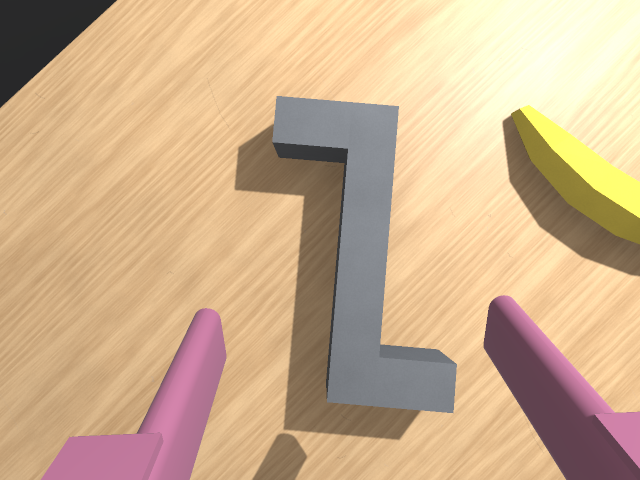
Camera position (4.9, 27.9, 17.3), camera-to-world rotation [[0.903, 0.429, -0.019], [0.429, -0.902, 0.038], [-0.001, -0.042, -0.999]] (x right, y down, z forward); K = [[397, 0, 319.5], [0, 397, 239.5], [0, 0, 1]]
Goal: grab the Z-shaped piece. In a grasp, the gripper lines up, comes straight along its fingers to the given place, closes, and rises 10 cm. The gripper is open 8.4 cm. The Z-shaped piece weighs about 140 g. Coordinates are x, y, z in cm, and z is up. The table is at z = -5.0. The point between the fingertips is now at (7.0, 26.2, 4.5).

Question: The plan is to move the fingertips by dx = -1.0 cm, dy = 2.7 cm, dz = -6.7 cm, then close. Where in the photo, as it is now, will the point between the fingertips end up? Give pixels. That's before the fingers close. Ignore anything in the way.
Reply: (348, 247)

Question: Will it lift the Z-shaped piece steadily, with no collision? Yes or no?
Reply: Yes

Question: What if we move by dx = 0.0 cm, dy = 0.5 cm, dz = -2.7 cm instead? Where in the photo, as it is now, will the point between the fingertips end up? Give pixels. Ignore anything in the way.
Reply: (353, 307)

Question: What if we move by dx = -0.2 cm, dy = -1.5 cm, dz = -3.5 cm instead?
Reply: (327, 345)
